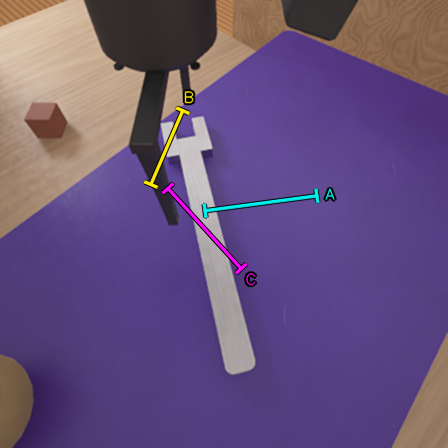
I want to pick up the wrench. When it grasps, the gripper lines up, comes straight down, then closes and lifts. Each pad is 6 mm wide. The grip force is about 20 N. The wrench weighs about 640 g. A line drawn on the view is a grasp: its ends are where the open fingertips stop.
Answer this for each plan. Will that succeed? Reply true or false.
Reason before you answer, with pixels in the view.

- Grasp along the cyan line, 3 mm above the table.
Open fingertips: [205, 210] and [316, 195]
Way in: a finger hits the wrench at [203, 202].
Answer: false
